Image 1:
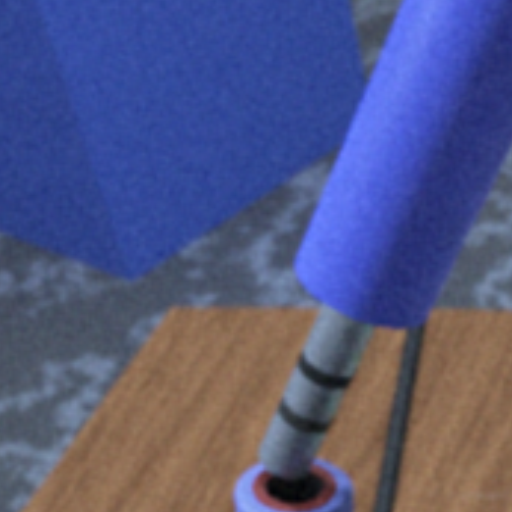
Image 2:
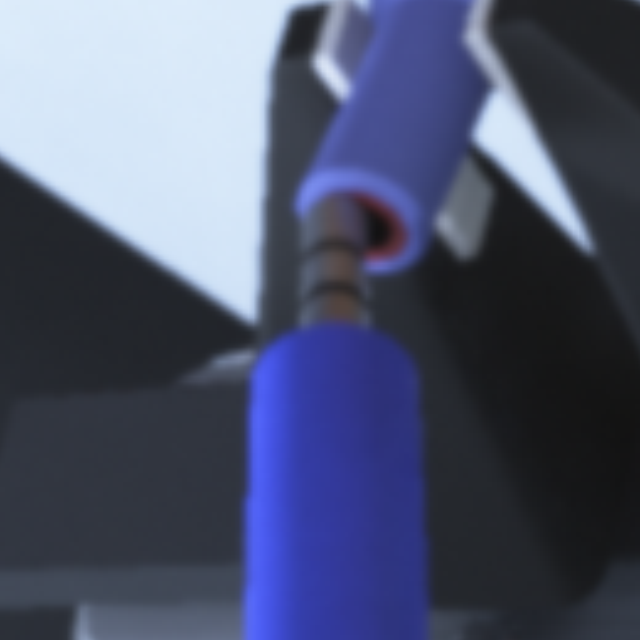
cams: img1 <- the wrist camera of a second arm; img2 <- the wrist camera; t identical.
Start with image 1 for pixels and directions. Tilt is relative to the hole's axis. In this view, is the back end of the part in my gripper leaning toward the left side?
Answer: No
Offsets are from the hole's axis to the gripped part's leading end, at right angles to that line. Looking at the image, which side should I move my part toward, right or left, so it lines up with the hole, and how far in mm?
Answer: Right, 0.8 mm
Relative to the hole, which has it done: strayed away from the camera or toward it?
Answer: away
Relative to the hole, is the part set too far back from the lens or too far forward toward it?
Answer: Too far back from the lens, 1.4 mm.
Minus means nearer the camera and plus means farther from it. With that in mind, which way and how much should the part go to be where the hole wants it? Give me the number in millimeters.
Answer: -1.4 mm
